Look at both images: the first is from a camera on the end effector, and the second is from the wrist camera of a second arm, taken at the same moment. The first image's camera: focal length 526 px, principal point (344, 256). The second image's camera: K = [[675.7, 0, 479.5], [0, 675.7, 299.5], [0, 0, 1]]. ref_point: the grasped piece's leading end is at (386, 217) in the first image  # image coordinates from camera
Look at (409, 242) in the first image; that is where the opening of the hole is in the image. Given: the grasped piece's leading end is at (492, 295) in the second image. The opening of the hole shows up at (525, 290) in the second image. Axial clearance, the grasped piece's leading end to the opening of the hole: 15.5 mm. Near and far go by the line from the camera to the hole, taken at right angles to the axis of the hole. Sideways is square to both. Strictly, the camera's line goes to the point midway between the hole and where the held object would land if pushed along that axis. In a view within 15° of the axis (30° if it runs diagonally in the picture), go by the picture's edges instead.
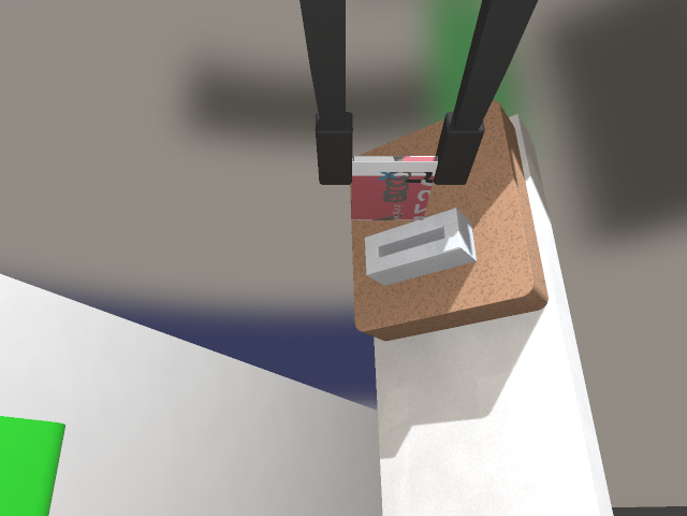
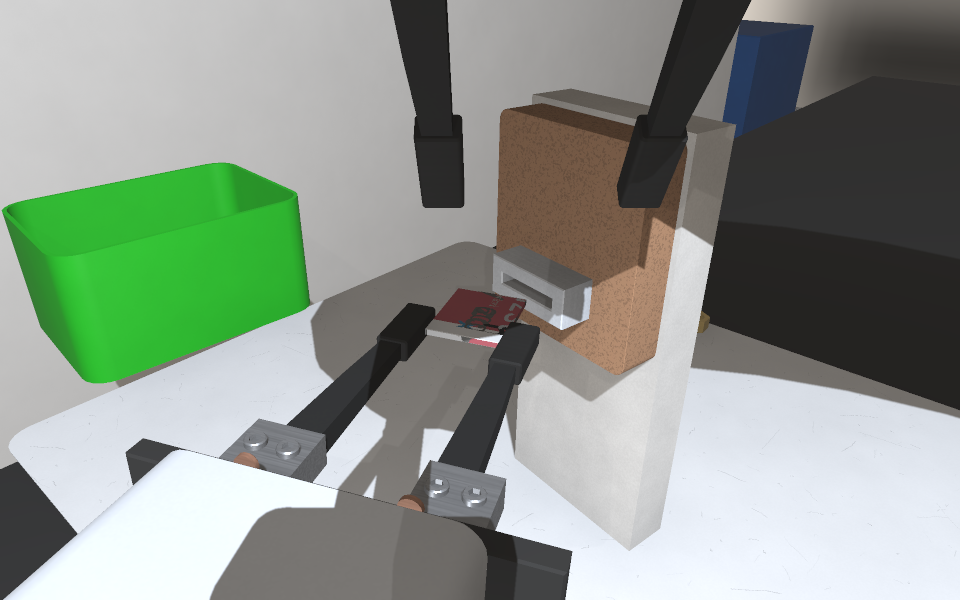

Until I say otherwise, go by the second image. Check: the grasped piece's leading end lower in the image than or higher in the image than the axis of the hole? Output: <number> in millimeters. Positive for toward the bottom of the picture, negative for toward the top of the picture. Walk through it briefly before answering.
Leading end at (492, 295), hole at (525, 290)
Gap along the axis ≈ 15.5 mm
Pushed straight in, it lands at (526, 283)
Its miss has a component of 6.3 px toward the top of the picture
Scale that way ≈ 2.82 px/mm
Offset = 6.3 / 2.82 = 2.2 mm
So: -2.2
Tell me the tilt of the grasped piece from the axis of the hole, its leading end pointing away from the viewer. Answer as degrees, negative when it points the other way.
+31
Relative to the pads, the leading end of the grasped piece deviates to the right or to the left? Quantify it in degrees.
0 degrees
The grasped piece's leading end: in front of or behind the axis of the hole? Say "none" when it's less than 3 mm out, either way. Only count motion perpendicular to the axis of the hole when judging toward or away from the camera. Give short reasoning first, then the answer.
The second image: leading end at (492, 295), hole at (525, 290)
The first image: leading end at (386, 217), hole at (409, 242)
Let g be the gap along the axis, d the offset away from the second image's camera, and s the offset downward in the second image
s ≈ -2.2 mm
In the second image it looks 11.2 mm out along the axis: 0.79 g + 0.61 d = 11.2
In the first image it looks -2.1 mm across the axis (down is positive): 0.99 d + 0.14 s = -2.1
Solving: g = 15.6 mm, d = -1.8 mm
So: none
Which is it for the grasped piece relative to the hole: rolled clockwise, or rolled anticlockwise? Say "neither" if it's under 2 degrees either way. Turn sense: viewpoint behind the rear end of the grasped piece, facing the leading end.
neither
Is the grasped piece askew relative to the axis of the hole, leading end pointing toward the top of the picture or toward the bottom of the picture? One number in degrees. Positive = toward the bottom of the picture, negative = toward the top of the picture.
-17
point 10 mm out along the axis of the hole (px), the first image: (395, 231)
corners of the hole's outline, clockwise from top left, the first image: (377, 246), (442, 226), (443, 237), (377, 256)
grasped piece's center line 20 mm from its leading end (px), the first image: (391, 183)
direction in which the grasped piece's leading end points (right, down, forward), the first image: [0.00, 0.45, 0.89]
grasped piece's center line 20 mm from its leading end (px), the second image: (474, 321)
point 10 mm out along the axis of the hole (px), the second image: (503, 298)
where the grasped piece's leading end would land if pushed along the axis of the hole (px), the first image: (409, 234)
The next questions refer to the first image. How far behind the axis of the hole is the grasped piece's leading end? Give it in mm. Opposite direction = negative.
+2.0
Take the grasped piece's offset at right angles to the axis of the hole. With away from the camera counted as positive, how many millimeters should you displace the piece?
-2.0 mm
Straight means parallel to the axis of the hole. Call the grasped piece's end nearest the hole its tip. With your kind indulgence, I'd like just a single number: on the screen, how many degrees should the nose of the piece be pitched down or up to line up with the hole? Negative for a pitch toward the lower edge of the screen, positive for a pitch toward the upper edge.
+27°
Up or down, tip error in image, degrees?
Down 27°
